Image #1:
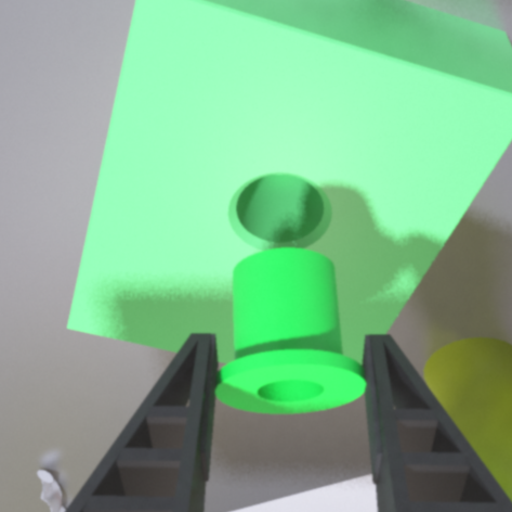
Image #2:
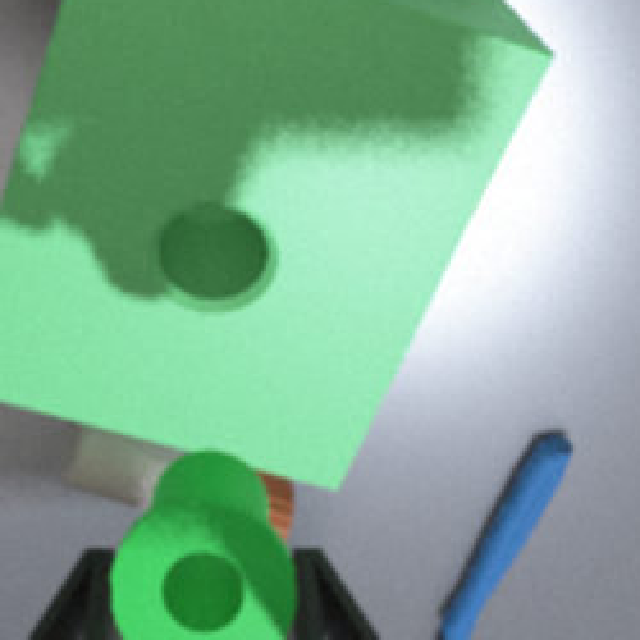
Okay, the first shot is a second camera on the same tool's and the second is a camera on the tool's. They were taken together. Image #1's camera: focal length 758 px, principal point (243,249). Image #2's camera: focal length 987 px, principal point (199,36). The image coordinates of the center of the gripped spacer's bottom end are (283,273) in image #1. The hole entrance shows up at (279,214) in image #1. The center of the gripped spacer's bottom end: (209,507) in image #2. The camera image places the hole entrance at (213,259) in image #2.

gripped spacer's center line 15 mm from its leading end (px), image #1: (289,367)
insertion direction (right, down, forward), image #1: [0.04, -0.67, 0.74]
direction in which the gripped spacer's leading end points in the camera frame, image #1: [-0.02, -0.87, 0.49]
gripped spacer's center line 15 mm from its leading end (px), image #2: (204,574)
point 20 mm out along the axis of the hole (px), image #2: (215,341)
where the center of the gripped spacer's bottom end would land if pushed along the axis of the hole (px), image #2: (207,343)
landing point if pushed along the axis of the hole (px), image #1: (284,146)
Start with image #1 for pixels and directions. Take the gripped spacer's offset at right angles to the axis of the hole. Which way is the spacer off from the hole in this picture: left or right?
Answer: right
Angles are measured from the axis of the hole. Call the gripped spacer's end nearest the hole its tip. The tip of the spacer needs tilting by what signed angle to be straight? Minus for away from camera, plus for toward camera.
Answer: -18°
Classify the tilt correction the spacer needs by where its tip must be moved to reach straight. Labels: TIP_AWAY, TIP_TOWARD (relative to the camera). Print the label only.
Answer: TIP_AWAY
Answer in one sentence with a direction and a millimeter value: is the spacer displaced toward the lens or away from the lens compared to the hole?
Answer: It is displaced 16.1 mm toward the lens.
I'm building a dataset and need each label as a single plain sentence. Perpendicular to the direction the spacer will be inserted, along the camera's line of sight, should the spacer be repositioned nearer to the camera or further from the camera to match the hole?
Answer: It should be repositioned further from the camera.
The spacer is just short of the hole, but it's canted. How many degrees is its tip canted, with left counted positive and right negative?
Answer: +3°
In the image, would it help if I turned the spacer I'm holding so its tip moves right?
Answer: Yes
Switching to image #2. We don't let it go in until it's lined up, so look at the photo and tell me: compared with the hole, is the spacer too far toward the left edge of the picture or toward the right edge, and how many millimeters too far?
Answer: Toward the left edge, 1.1 mm
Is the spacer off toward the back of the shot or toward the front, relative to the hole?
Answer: Toward the back
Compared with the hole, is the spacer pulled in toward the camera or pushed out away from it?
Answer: Pushed out
